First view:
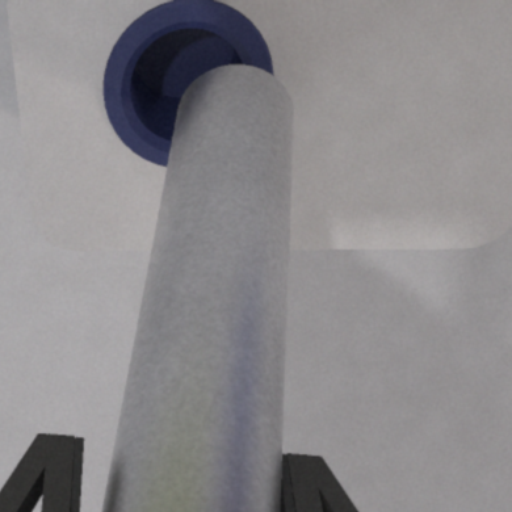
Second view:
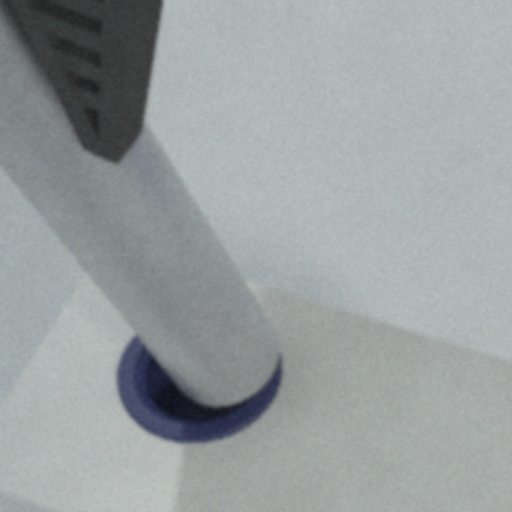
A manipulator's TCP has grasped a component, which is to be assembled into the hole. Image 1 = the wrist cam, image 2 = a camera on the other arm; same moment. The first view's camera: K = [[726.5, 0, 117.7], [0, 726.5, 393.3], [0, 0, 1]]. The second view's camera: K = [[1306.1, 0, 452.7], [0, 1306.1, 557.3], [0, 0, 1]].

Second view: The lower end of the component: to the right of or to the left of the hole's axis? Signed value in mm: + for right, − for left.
4.9

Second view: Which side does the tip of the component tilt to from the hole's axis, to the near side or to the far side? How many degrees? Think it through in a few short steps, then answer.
If it were straight, the component would be seen about 37° from end-on
It's seen about 37° from end-on
Its back end leans 37 - 37 = 0°
Final answer: 0°

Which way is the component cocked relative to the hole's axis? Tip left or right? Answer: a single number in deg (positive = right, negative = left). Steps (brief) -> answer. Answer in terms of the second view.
Tip at (226, 356)
50 mm back along its center line: (83, 155)
If it were straight, that would be at (160, 125)
The difference has a component of 83.2 px left
At about 8.03 px/mm, that's 83.2 / 8.03 = 10.4 mm
Its back end leans asin(10.4 / 50) = 12° that way, so its tip points right
Final answer: 12

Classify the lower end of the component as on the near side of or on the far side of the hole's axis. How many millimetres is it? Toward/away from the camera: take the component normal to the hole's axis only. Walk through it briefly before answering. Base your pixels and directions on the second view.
The second view: tip at (226, 356), hole at (198, 369)
The first view: tip at (234, 119), hole at (188, 92)
Let g be the gap along the axis, d the offset away from the second view's camera, and s the offset to the right in the second view
s ≈ 4.9 mm
In the second view it looks 0.8 mm out along the axis: 0.59 g + 0.81 d - 0.01 s = 0.8
In the first view it looks 5.0 mm out along the axis: 0.41 g - 0.8 d - 0.44 s = 5.0
Solving: g = 8.1 mm, d = -4.8 mm
Final answer: 4.8 mm to the near side
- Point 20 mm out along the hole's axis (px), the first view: (195, 154)
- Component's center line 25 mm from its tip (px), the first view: (222, 228)
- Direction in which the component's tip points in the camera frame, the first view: [0.16, -0.81, 0.57]
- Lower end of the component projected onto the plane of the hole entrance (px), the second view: (234, 384)
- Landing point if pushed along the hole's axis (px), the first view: (230, 96)

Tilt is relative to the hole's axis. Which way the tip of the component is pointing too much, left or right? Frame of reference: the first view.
It points too much to the right.

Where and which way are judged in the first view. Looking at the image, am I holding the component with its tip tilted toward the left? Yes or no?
No
